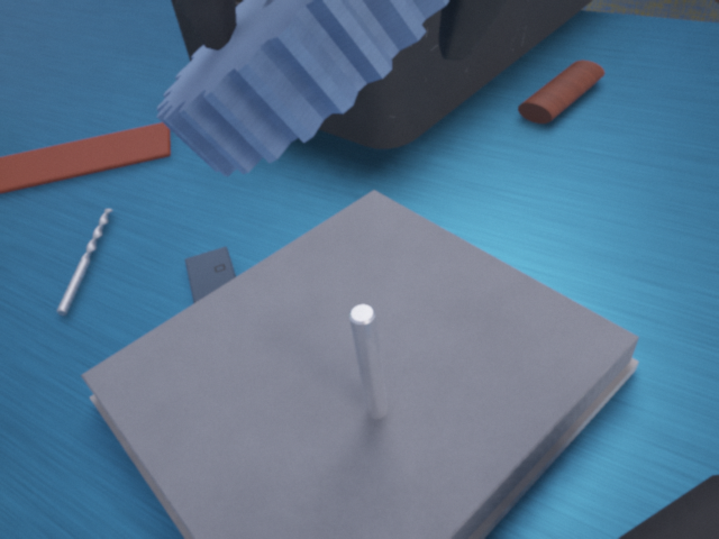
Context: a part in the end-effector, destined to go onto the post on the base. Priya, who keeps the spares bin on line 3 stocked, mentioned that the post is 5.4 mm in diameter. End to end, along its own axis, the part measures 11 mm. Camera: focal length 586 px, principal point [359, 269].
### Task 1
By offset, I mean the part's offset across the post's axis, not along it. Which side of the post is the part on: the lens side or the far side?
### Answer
the far side
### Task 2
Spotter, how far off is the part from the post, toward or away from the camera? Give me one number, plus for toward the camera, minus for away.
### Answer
-3.3 mm
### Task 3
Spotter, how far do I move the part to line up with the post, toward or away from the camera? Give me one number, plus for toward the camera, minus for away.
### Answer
+3.3 mm
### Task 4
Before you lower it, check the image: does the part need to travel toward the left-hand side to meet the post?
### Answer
Yes
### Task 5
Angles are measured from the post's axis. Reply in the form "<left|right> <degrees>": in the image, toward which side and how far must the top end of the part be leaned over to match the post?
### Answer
right 31
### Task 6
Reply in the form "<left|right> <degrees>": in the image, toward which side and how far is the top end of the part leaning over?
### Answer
left 31
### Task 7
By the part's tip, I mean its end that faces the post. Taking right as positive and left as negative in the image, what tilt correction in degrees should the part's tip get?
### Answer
-31°
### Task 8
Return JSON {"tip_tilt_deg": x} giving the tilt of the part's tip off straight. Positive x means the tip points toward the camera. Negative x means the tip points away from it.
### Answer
{"tip_tilt_deg": 6}
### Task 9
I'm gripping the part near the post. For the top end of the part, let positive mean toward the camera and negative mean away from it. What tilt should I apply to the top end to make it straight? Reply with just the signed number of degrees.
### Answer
6
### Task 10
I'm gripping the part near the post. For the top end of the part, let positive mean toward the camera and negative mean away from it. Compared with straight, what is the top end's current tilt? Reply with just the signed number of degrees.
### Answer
-6
